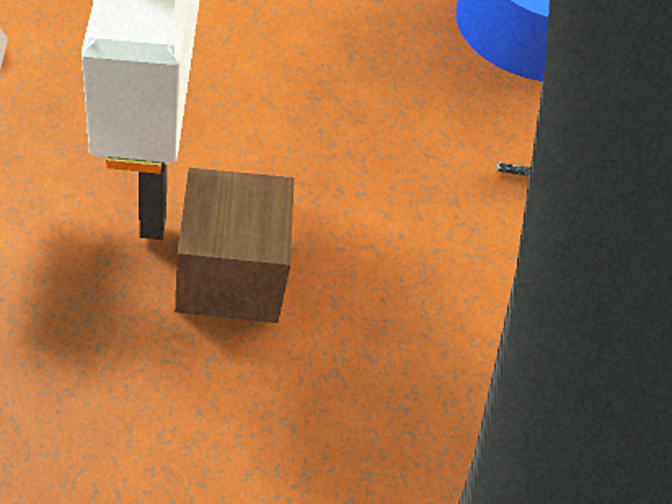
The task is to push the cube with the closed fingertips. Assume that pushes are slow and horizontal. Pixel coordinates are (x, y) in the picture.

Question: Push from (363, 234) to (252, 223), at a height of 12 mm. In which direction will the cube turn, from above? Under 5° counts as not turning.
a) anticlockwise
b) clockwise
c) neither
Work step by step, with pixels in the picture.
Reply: In the picture, it goes mostly left.
The center of mass is at (233, 245). Projected to the push's height, it's at (231, 261).
The push's line passes above the center of mass.
Pushing left, above the center of mass, turns it counterclockwise.
Answer: a
